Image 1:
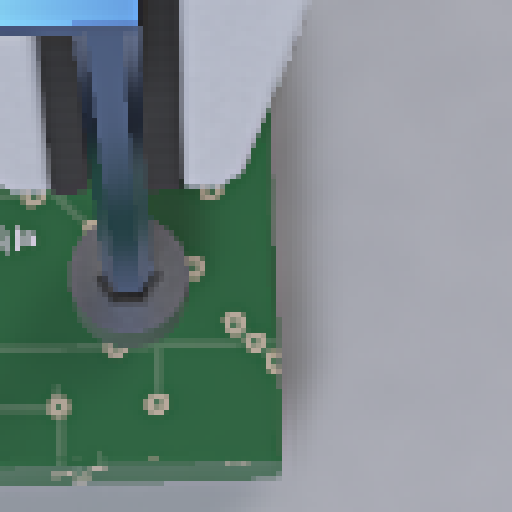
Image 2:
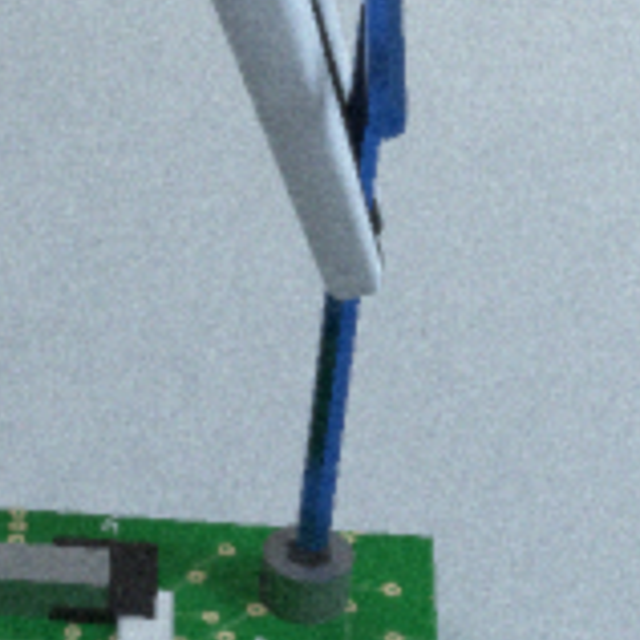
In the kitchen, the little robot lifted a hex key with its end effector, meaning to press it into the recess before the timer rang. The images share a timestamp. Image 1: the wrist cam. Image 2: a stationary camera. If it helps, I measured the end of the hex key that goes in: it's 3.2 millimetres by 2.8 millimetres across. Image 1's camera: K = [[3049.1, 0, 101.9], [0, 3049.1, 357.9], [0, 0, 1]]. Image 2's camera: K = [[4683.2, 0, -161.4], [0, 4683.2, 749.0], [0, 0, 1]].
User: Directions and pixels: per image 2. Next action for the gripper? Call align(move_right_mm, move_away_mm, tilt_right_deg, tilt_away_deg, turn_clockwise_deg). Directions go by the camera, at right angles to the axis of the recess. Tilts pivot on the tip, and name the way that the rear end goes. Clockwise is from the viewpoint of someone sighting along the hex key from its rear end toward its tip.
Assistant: align(-0.1, 0.0, 0, 0, 0)
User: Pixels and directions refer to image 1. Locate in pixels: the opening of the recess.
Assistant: (128, 274)
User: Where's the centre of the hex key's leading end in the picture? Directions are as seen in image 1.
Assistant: (127, 272)
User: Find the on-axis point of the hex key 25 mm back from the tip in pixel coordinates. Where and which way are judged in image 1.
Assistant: (118, 174)
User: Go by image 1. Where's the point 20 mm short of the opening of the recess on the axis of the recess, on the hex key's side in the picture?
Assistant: (121, 199)
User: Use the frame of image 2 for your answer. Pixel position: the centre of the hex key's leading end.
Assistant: (311, 541)
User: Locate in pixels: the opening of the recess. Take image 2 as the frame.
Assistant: (308, 552)
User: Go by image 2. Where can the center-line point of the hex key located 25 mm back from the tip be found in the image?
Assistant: (340, 307)
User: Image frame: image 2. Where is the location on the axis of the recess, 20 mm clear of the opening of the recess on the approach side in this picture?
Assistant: (332, 368)
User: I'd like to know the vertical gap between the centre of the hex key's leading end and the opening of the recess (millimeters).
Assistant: 1.3 mm
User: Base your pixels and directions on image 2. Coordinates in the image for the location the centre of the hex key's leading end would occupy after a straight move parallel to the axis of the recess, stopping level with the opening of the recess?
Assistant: (310, 552)
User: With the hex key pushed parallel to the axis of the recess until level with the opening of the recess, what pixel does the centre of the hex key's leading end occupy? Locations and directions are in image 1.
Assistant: (128, 276)
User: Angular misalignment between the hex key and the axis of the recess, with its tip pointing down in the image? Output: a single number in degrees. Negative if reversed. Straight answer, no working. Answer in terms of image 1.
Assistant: +0.2
